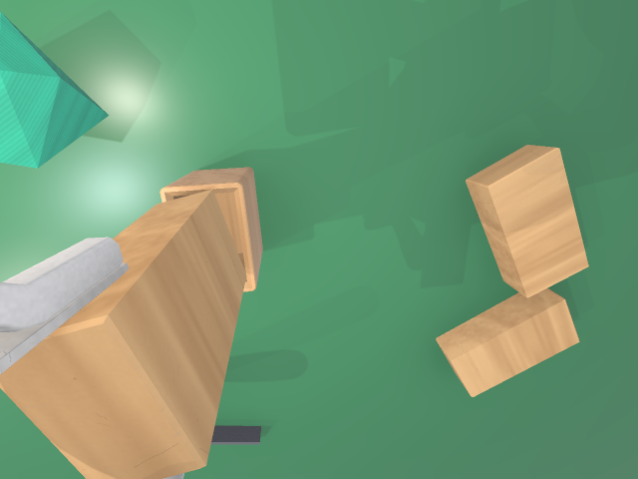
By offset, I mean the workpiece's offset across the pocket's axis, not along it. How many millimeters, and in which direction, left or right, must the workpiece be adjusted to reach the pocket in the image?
1 mm, right

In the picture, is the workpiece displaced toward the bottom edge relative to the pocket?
No

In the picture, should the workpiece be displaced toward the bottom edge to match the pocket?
Yes

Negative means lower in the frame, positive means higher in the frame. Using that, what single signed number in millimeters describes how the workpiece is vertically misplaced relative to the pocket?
+2 mm

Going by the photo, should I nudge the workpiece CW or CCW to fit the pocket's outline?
Nudge it 11° CW.

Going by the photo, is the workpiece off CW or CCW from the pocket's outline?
It's off 11° CCW.

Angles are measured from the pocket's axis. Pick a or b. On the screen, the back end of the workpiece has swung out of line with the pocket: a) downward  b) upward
a

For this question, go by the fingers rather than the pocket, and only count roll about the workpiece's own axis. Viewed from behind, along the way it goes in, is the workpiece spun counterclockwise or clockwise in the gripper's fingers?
counterclockwise

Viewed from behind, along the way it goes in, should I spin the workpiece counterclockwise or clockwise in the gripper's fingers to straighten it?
clockwise

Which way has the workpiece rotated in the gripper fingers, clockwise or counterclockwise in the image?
Counterclockwise
